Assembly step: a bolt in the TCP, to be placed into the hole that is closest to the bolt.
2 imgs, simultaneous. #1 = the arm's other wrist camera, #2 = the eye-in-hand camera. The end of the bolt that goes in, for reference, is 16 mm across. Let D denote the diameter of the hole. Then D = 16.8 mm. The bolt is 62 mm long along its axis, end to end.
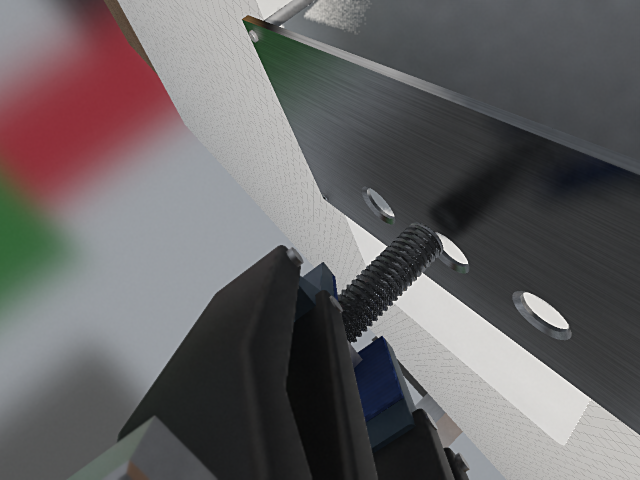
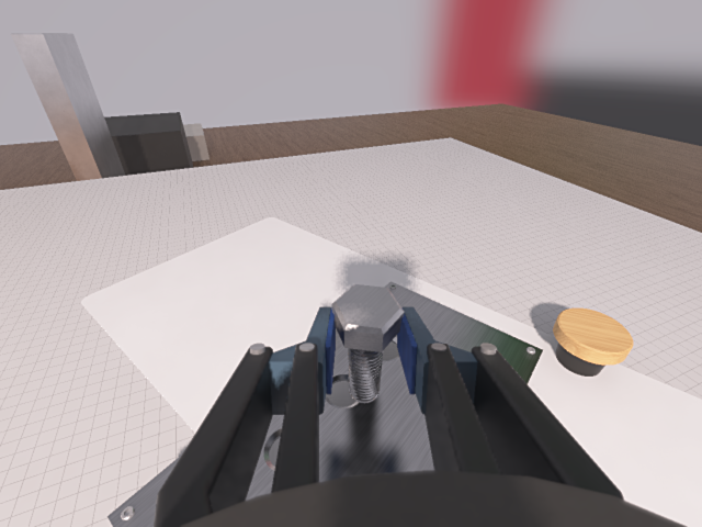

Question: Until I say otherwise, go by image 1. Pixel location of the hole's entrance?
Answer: (447, 252)

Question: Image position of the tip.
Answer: (426, 238)

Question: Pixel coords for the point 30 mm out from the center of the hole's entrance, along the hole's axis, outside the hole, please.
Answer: (390, 305)

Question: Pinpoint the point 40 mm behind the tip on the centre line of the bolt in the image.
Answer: (351, 312)

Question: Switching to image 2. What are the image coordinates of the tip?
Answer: (364, 389)

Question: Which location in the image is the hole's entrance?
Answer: (343, 390)

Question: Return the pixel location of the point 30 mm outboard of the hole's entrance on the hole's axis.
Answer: (342, 350)

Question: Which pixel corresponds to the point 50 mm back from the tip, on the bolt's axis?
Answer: (366, 324)

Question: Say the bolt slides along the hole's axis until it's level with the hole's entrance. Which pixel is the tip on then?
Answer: (363, 394)

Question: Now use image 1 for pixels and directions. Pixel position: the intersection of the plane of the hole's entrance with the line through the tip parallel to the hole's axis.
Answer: (434, 231)

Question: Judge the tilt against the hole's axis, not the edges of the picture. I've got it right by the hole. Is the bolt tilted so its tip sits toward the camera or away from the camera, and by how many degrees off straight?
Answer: Tip away from the camera, 6°

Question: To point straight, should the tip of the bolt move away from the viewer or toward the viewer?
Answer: toward

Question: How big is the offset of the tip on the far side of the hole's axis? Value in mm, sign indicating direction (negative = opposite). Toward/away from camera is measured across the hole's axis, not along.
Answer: -6

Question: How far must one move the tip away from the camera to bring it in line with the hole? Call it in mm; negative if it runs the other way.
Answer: 6

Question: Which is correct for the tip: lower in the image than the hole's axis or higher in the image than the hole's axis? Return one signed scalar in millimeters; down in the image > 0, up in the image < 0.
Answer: -9

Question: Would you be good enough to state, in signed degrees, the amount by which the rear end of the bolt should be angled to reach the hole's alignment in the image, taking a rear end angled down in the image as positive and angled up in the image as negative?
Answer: -3°

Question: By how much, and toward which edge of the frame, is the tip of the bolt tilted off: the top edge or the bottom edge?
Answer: 3° toward the top edge

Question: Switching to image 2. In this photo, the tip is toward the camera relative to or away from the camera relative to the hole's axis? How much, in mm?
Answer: toward, 2 mm

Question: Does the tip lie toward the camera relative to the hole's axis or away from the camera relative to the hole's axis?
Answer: toward

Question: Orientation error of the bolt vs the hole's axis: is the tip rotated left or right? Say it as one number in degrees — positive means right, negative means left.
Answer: 0
